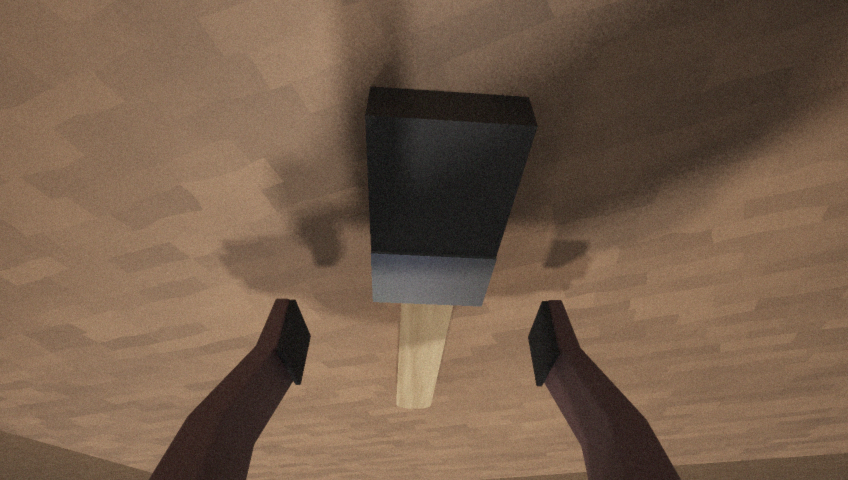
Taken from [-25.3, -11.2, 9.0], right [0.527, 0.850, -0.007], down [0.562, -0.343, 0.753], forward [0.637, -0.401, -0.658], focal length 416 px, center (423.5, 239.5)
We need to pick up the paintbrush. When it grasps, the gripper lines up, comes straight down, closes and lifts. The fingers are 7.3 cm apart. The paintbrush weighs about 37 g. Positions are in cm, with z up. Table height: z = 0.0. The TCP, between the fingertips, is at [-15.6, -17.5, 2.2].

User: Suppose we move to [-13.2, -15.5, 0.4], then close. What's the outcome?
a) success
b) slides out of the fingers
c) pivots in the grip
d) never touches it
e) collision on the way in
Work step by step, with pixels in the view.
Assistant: Open fingertips: [402, 290] and [604, 291]
Their height above the table: 0.4 cm
Way in: a finger hits the paintbrush at [396, 301].
Answer: e

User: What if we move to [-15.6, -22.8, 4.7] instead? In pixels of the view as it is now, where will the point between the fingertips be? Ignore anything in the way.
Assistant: [281, 429]

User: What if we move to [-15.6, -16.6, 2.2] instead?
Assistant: [442, 311]

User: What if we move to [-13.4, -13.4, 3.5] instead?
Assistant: [577, 356]

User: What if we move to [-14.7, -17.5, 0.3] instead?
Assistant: [432, 285]
